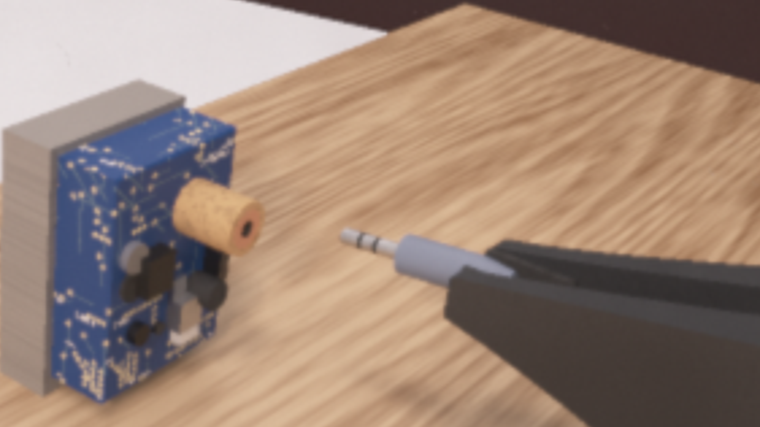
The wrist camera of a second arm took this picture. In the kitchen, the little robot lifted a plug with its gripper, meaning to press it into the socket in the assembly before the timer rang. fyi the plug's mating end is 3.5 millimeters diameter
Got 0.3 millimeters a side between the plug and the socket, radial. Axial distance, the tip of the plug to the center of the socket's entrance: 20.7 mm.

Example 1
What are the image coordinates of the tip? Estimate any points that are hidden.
[343, 235]
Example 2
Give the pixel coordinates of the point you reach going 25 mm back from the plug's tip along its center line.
[455, 269]
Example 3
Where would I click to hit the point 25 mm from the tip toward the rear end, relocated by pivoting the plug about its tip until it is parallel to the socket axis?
[454, 280]
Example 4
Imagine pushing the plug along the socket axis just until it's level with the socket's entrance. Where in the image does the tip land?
[260, 201]
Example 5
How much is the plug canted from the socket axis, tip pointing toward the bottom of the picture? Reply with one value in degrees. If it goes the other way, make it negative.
5
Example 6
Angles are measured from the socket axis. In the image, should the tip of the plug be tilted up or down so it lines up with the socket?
up
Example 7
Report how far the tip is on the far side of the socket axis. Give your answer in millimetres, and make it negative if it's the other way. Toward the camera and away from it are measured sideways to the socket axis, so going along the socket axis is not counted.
0.7
